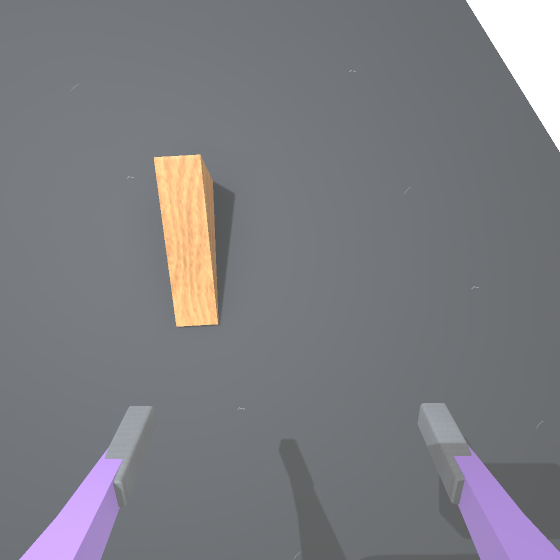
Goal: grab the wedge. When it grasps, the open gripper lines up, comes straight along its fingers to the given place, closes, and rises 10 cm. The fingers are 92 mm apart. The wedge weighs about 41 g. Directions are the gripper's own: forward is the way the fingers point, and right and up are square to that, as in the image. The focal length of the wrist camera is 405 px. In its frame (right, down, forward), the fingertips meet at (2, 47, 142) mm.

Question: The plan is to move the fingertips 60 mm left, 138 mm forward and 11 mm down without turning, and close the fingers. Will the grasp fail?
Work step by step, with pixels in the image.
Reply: Open fingertips: (127, 287) and (263, 285)
Their height above the table: 7 mm
Way in: clear.
The fingers overlap it by 7 mm from their tips.
Width at the pads: 28 mm
Once gripped, the pads press on it head-on.
Weight: about 41 g
Center of mass: (190, 226)
The pads can hold that.
Answer: No

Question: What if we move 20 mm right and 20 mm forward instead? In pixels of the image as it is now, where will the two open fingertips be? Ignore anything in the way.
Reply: (221, 380) and (454, 378)
